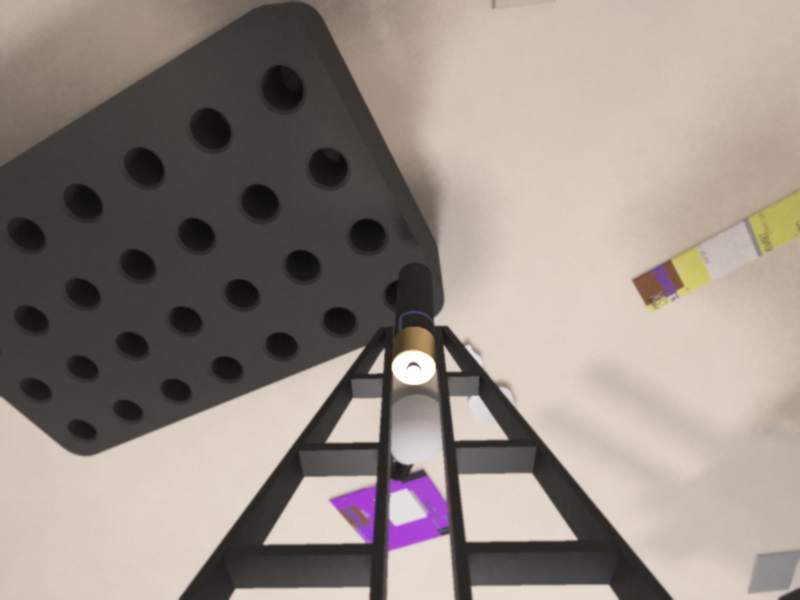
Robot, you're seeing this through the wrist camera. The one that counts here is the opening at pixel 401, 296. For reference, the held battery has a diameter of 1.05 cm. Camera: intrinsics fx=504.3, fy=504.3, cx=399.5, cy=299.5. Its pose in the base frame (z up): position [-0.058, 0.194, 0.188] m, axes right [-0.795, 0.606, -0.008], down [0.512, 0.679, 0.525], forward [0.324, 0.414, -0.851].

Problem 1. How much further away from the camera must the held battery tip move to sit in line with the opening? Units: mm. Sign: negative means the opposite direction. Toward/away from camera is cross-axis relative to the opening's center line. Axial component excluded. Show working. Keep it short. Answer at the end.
Leading end at x=415, y=276, opening at x=401, y=296
Gap along the axis ≈ 13.1 mm
Pushed straight in, it lands at x=414, y=257
Its miss has a component of 38.4 px nearer to the camera
Scale that way ≈ 2.58 px/mm
Offset = 38.4 / 2.58 = 14.9 mm
=> 14.9
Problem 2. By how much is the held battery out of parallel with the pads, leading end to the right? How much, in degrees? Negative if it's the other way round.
2
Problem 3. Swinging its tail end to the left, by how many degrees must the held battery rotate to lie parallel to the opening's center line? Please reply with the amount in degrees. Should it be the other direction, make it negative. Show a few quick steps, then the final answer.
Leading end at x=415, y=276
30 mm back along its center line: x=414, y=333
If it were straight, that would be at x=417, y=333
The difference has a component of 3.1 px to the left
At about 3.87 px/mm, that's 3.1 / 3.87 = 0.8 mm
Its tail end leans asin(0.8 / 30) = 2° that way, so its leading end points to the right
=> -2
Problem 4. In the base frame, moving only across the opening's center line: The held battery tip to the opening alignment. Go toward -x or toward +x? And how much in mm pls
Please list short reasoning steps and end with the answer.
Move to the right ≈ -4.5 mm, along [-0.81, 0.59, 0.00]
Move further from the camera ≈ 14.9 mm, along [0.59, 0.81, 0.00]
x: -4.5 × -0.81 + 14.9 × 0.59 = 12.4 mm
=> +x, 12.4 mm
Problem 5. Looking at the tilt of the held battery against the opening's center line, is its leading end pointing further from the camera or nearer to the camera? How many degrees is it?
0°
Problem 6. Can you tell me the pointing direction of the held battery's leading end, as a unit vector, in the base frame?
[-0.02, 0.02, -1.00]
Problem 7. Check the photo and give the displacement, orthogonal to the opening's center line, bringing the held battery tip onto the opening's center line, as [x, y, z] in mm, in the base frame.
[12.5, 9.3, 0.0]
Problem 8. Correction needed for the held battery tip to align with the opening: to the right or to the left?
Left
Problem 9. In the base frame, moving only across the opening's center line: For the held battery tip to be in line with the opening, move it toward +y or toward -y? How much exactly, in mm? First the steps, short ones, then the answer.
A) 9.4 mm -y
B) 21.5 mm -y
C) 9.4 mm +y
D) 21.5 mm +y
Move to the right ≈ -4.5 mm, along [-0.81, 0.59, 0.00]
Move further from the camera ≈ 14.9 mm, along [0.59, 0.81, 0.00]
y: -4.5 × 0.59 + 14.9 × 0.81 = 9.4 mm
=> C
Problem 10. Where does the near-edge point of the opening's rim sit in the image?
x=401, y=281
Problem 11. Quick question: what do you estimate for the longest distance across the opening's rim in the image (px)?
34 px
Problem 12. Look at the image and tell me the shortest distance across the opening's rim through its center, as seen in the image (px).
29 px
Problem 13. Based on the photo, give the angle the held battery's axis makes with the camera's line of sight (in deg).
29°
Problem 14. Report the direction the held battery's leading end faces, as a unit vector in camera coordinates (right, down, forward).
[0.03, -0.53, 0.85]
